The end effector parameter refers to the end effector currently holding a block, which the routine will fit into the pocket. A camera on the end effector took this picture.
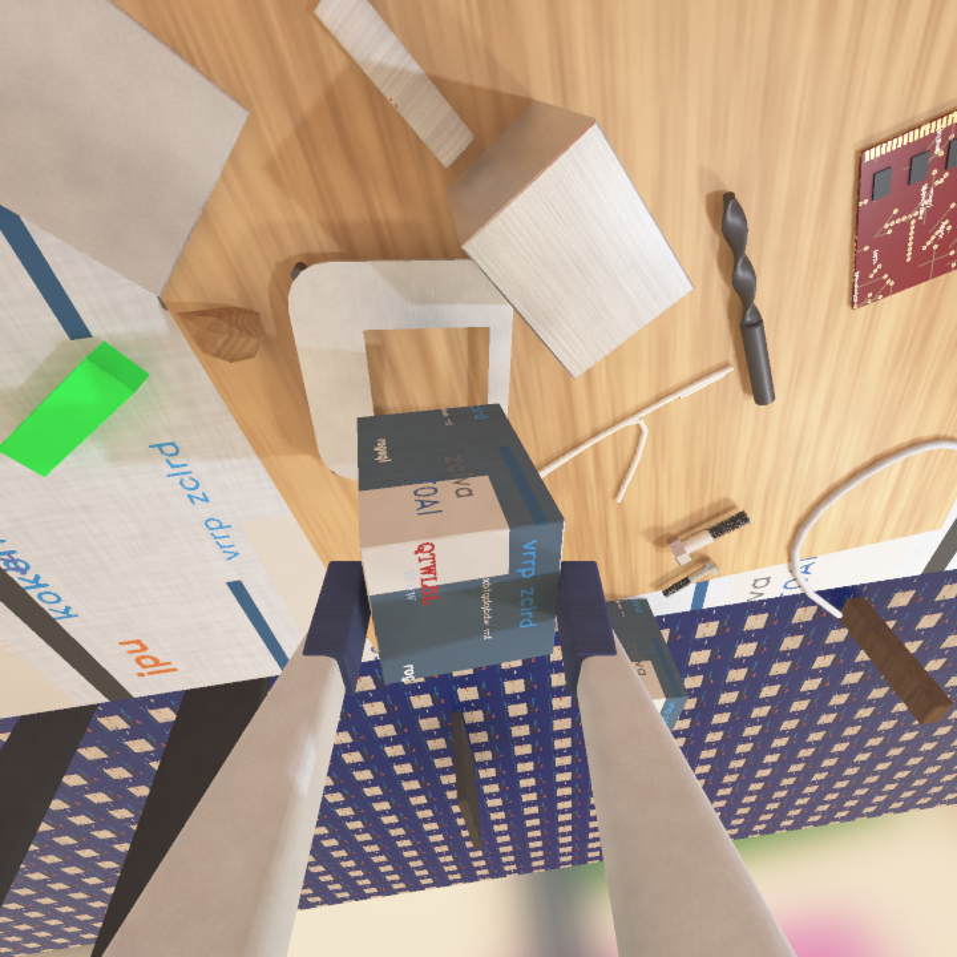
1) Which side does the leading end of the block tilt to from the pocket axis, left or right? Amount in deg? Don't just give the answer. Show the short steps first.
Leading end at (433, 470)
50 mm back along its center line: (454, 554)
If it were straight, that would be at (439, 567)
The difference has a component of 16.0 px right
At about 3.24 px/mm, that's 16.0 / 3.24 = 4.9 mm
Its tail end leans asin(4.9 / 50) = 6° that way, so its leading end points left
Final answer: left, 6°
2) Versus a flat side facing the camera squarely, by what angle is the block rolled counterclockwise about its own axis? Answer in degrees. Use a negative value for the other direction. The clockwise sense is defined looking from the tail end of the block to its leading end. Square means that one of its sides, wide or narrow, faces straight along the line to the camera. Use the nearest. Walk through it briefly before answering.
Across its leading end, its midline runs from (366, 478) to (498, 462)
Square to the camera, that would run from (368, 486) to (498, 454)
So it's rolled about 8° clockwise
Final answer: -8
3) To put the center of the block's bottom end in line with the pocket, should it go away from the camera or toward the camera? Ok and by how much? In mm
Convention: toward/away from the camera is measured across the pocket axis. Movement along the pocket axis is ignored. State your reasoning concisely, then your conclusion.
Leading end at (433, 470), pocket at (429, 384)
Gap along the axis ≈ 48.9 mm
Pushed straight in, it lands at (430, 405)
Its miss has a component of 20.5 px away from the camera
Scale that way ≈ 1.95 px/mm
Offset = 20.5 / 1.95 = 10.5 mm
Final answer: toward, 10.5 mm
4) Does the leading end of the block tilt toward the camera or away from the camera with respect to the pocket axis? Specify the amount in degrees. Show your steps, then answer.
If it were straight, the block would be seen about 37° from end-on
It's seen about 32° from end-on
Its tail end leans 37 - 32 = 5° toward the camera, so its leading end points away from the camera
Final answer: away, 5°
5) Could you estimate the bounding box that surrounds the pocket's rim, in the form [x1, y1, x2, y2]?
[362, 326, 489, 436]
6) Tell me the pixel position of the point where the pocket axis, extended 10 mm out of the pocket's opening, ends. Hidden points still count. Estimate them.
(430, 396)
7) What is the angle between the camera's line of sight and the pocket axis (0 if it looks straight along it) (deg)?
28°
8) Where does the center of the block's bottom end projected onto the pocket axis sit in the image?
(433, 447)
